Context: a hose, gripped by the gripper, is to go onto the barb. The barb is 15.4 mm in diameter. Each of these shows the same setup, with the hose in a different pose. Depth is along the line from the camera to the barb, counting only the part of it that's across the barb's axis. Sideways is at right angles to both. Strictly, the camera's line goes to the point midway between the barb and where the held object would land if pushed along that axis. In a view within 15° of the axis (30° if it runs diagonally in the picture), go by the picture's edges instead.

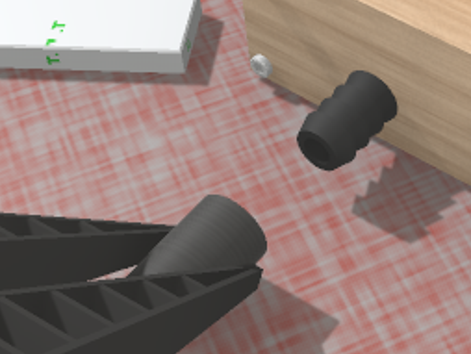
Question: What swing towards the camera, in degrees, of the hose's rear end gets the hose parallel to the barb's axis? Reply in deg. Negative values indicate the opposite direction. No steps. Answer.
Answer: -1.3
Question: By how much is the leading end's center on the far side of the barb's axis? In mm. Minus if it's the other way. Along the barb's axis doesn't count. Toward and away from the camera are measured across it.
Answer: 3.6
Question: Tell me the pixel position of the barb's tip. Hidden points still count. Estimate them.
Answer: [316, 151]
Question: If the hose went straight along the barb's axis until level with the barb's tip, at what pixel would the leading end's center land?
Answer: [308, 153]

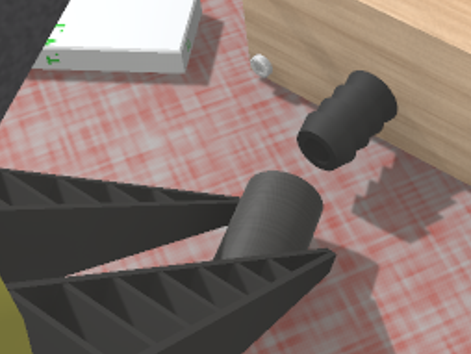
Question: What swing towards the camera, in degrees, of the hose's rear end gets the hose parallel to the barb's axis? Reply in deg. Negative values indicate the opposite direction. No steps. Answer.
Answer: -11.9
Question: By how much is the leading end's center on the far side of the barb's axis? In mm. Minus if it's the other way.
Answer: 5.2
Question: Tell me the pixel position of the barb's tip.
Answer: [316, 151]
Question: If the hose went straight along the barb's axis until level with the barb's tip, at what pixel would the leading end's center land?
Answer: [316, 166]

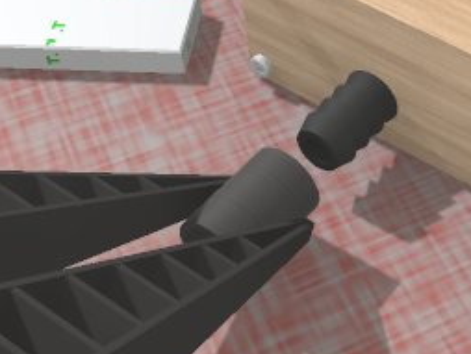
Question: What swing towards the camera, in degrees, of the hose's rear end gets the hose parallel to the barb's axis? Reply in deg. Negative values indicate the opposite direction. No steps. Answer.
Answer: 0.1
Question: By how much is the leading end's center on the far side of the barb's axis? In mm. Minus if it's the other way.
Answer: 0.2
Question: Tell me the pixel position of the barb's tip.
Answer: [316, 151]
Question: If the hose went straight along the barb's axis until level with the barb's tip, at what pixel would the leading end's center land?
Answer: [316, 151]

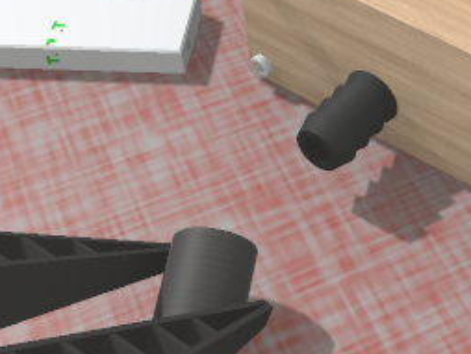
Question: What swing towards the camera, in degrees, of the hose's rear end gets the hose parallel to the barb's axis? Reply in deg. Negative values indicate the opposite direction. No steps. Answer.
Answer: -0.8
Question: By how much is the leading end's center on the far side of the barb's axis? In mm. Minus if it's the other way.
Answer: 1.4
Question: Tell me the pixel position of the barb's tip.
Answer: [316, 151]
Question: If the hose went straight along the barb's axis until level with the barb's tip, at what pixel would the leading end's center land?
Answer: [311, 149]

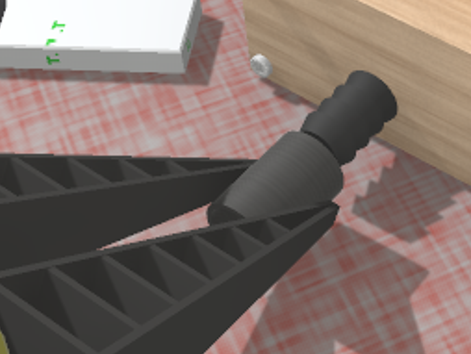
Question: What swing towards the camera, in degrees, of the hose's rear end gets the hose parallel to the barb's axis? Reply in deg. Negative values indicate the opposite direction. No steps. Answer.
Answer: 0.0
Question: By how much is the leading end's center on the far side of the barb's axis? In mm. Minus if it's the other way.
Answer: -2.3
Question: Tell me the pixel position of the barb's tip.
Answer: [316, 151]
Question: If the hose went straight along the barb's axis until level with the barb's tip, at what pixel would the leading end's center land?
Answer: [323, 151]

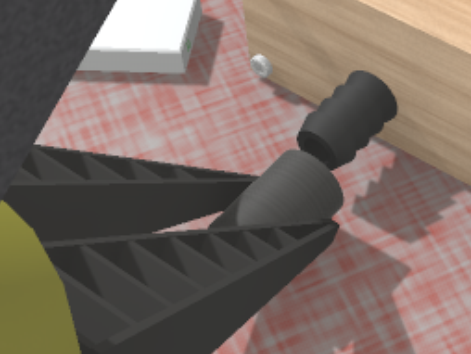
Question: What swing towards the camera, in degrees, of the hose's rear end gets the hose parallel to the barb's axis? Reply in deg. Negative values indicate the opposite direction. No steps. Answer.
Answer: 0.2
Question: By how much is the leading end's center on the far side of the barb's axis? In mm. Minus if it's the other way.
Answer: 1.3
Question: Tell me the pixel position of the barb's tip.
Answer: [316, 151]
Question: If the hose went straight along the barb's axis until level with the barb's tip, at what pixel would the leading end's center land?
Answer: [327, 165]

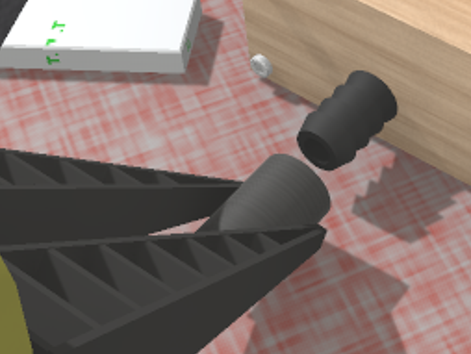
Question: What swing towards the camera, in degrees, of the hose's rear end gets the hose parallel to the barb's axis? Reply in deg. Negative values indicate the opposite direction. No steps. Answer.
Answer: -1.3
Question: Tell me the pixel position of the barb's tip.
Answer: [316, 151]
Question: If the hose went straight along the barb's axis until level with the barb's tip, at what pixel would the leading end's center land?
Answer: [325, 157]

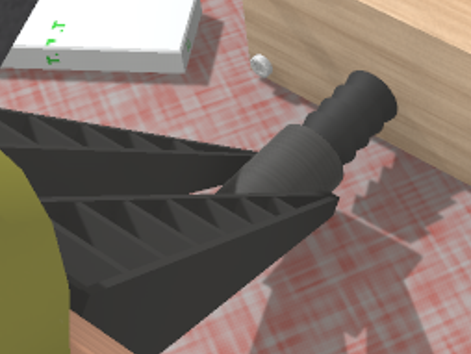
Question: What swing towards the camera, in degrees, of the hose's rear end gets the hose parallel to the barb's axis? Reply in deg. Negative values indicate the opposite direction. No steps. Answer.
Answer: 0.0
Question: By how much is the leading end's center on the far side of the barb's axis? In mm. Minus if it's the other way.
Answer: 0.0
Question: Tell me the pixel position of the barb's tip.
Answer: [316, 151]
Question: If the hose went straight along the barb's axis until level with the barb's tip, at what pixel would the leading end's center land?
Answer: [316, 151]
